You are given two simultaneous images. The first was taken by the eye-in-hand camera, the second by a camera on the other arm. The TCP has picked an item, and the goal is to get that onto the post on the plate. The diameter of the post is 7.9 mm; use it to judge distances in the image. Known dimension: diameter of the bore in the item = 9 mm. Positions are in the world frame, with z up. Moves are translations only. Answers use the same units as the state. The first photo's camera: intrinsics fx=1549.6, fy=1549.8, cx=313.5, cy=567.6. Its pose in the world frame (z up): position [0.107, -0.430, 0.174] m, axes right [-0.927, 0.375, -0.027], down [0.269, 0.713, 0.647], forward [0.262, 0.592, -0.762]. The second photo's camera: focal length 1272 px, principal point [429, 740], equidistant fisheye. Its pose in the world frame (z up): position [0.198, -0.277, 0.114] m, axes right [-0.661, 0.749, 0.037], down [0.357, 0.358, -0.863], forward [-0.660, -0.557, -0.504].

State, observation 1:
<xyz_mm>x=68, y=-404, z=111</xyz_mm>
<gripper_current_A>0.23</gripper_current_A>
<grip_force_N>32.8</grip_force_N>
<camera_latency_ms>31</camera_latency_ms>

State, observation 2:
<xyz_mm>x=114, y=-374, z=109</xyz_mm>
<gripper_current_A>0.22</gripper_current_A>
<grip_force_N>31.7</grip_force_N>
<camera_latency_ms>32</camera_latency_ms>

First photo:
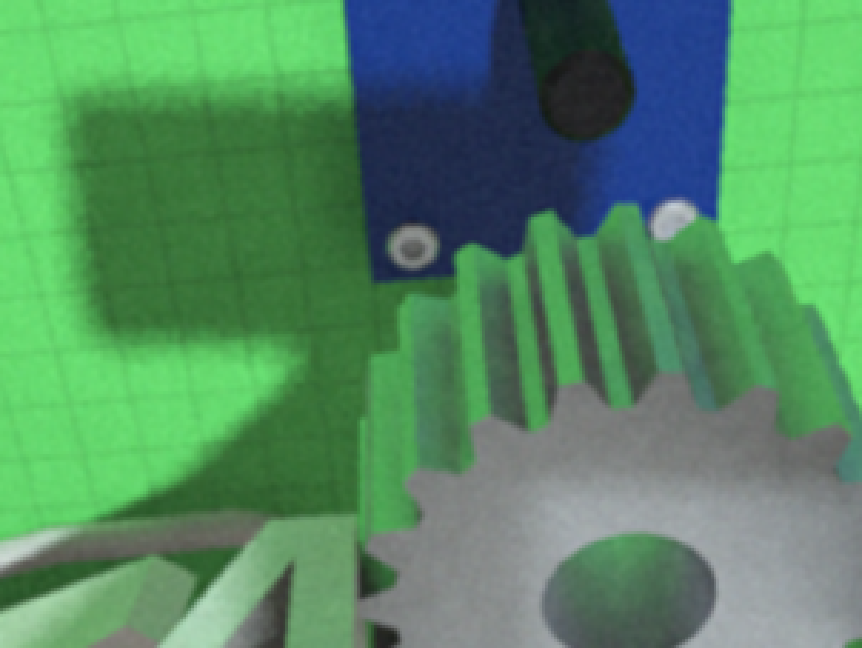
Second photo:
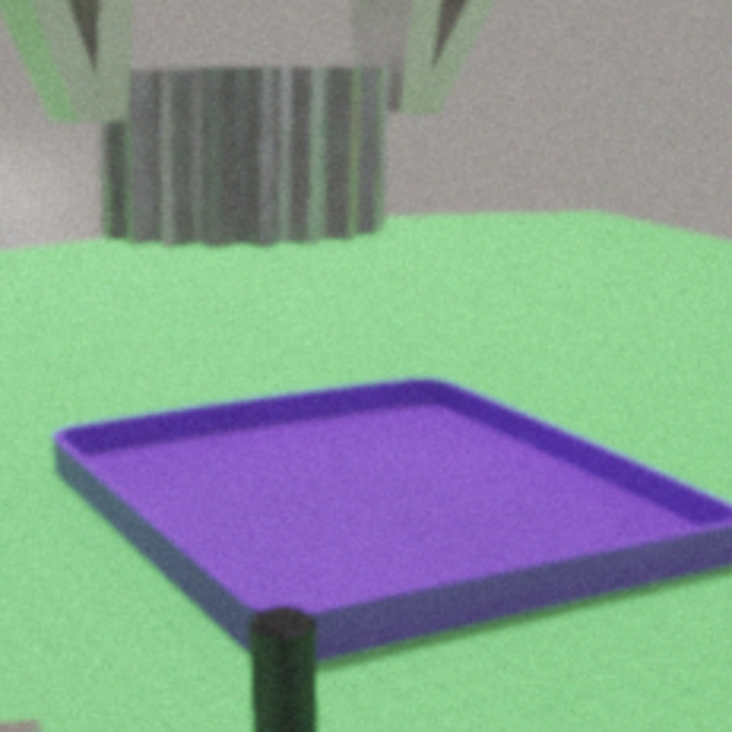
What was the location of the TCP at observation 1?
x=68, y=-404, z=111
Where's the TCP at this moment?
x=114, y=-374, z=109
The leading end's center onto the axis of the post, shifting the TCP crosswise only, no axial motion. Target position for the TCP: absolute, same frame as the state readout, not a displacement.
x=110, y=-373, z=109
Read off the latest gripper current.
0.22 A
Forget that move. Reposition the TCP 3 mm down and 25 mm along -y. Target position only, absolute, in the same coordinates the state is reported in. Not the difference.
x=114, y=-399, z=106
